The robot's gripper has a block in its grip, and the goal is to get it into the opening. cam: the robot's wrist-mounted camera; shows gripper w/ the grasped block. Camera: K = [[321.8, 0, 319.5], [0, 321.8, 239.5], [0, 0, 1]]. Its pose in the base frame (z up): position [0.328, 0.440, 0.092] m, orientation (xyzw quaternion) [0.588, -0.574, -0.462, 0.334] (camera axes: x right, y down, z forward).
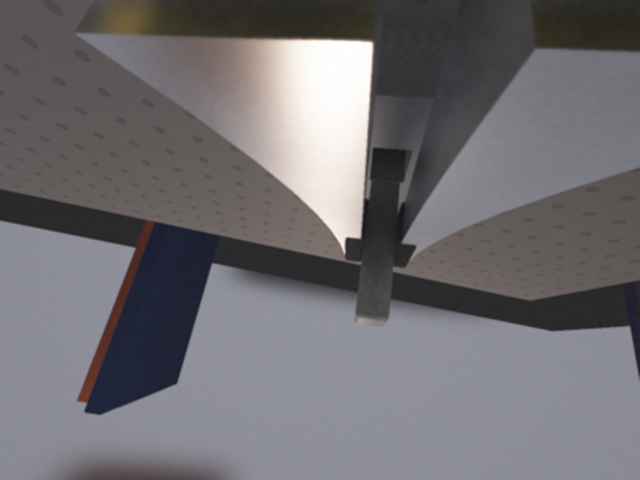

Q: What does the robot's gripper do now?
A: It's lined up and straight, so guide it straight in.

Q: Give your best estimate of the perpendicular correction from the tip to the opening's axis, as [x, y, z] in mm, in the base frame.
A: [0.9, -1.3, 0.0]

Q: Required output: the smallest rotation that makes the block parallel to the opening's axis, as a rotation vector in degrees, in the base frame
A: [0, 0, 0]

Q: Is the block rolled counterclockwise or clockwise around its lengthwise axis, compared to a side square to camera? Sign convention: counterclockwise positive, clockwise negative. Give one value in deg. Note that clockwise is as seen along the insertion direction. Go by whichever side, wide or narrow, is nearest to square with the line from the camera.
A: -3

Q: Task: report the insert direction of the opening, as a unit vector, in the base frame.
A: [0.00, 0.00, -1.00]

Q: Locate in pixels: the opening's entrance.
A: (389, 166)

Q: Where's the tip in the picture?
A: (383, 189)

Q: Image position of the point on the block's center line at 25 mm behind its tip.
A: (378, 244)

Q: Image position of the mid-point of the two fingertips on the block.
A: (376, 247)

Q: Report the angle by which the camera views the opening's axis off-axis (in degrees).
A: 55

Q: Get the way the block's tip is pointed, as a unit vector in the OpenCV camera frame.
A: [0.16, -0.92, 0.35]

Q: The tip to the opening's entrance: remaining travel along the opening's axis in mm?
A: 11 mm

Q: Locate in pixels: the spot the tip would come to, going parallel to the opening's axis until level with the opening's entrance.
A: (385, 167)

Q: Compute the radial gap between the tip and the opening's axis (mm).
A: 2
